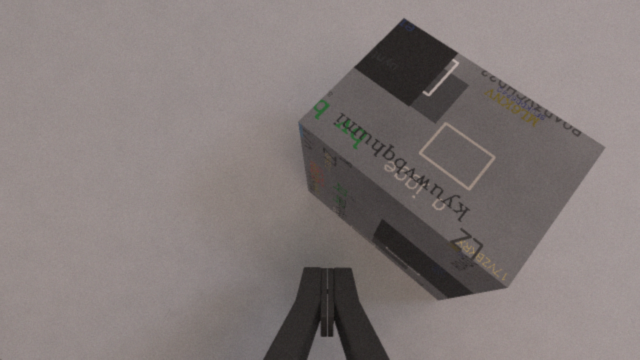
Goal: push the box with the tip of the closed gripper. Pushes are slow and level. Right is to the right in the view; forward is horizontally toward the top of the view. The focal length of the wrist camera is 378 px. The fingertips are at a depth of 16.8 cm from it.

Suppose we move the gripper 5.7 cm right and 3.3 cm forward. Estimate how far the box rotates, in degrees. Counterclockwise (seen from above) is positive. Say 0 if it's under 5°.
29

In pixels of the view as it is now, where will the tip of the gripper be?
[447, 204]

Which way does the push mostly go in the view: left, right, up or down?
right

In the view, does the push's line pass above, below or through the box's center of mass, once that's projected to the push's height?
Below it

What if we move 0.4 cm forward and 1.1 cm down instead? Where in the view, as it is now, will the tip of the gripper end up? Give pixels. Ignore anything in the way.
[327, 271]

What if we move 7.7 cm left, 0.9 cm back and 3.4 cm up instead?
[109, 294]

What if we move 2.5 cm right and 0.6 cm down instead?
[382, 278]

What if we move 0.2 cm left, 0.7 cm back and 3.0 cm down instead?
[324, 296]

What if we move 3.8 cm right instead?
[413, 277]
